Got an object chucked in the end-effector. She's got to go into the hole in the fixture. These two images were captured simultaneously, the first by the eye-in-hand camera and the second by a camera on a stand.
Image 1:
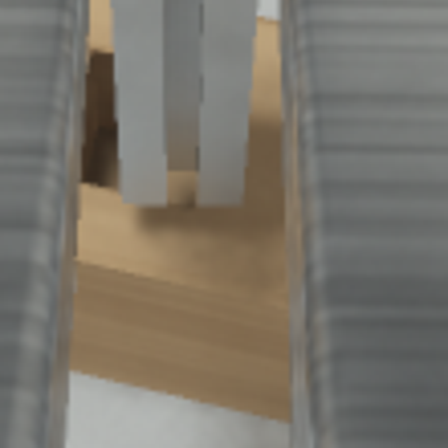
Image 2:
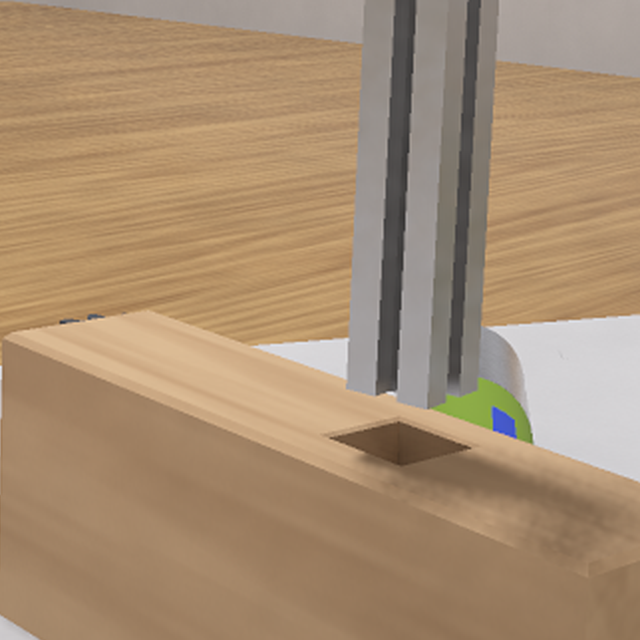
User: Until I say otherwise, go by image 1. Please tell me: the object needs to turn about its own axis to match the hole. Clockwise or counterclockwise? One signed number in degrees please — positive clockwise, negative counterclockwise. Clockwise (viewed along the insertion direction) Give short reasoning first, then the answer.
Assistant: Across its lower end, its midline runs from (123, 143) to (241, 145)
Matched to the hole, that would run from (124, 131) to (240, 157)
So it's rolled about 11° counterclockwise
Answer: 11
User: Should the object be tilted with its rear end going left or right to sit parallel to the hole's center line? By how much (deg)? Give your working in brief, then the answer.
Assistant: Lower end at (182, 144)
20 mm back along its center line: (183, 54)
If it were straight, that would be at (183, 54)
The difference has a component of 0.0 px left
At about 12.95 px/mm, that's 0.0 / 12.95 = 0.0 mm
Its rear end leans asin(0.0 / 20) = 0° that way
Answer: 0 deg
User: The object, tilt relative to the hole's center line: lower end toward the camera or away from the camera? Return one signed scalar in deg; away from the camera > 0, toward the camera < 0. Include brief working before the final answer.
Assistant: If it were straight, the object would be seen about 19° from end-on
It's seen about 19° from end-on
Its rear end leans 19 - 19 = 0°
Answer: 0
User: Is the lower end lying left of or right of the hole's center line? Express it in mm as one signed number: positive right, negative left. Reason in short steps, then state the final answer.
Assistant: Lower end at (182, 144), hole at (140, 124)
Gap along the axis ≈ 7.3 mm
Pushed straight in, it lands at (182, 173)
Its miss has a component of 41.2 px right
Scale that way ≈ 11.41 px/mm
Offset = 41.2 / 11.41 = 3.6 mm
Answer: 3.6
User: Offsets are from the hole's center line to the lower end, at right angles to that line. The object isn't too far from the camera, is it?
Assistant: No, it isn't.
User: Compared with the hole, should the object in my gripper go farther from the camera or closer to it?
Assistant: It should go farther from the camera.
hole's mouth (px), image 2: (400, 440)
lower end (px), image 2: (412, 389)
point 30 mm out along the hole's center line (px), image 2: (414, 169)
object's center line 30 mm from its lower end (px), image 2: (426, 108)
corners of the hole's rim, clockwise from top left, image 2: (325, 435), (399, 417), (476, 445), (401, 464)
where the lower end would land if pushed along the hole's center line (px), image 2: (408, 456)
